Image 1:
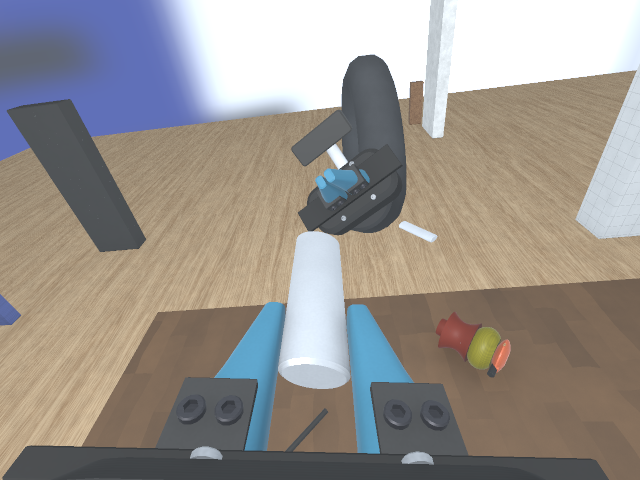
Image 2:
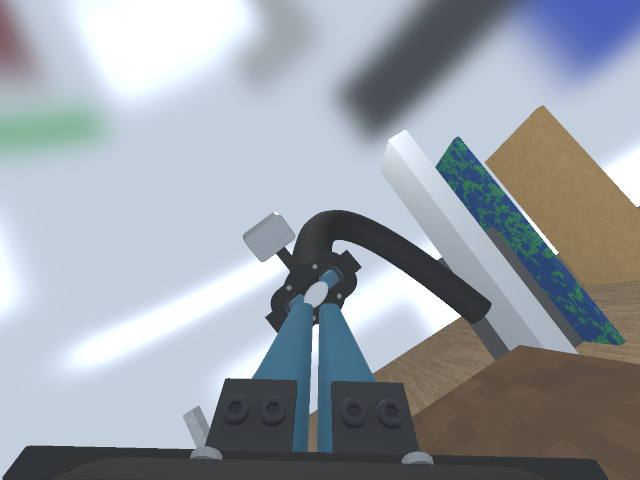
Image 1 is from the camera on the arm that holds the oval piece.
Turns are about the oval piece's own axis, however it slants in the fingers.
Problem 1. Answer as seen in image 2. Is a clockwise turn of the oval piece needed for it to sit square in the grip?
yes
